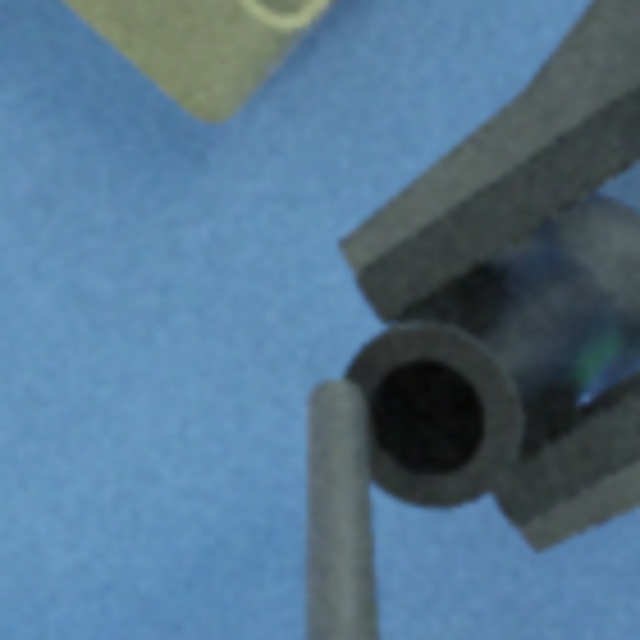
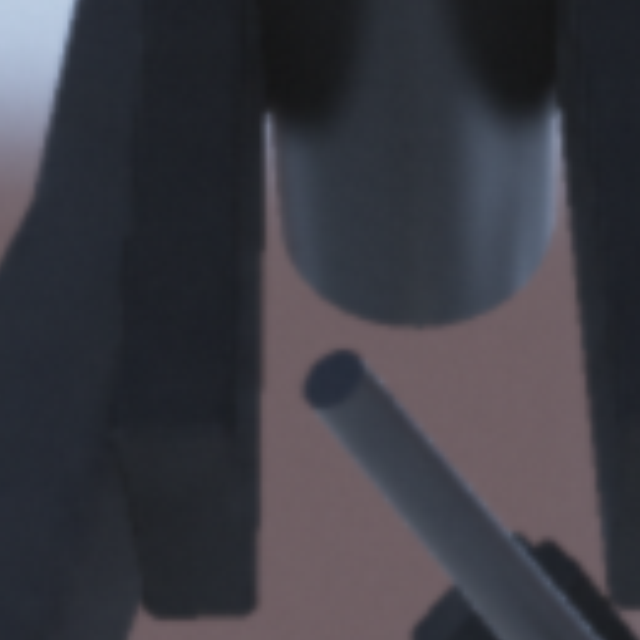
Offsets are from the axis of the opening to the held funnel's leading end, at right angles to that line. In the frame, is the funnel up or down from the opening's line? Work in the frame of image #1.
It's up from the line in the frame.

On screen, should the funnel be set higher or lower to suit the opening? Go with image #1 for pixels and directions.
lower

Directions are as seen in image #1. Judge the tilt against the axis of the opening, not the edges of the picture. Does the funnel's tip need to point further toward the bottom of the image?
Yes

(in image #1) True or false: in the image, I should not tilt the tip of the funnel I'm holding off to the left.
True

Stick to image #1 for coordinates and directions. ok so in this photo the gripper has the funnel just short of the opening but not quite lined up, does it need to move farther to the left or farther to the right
farther to the right

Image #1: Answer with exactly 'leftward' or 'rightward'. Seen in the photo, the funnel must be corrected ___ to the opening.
rightward

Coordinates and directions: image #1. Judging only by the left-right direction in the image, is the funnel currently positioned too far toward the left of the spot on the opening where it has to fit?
Yes
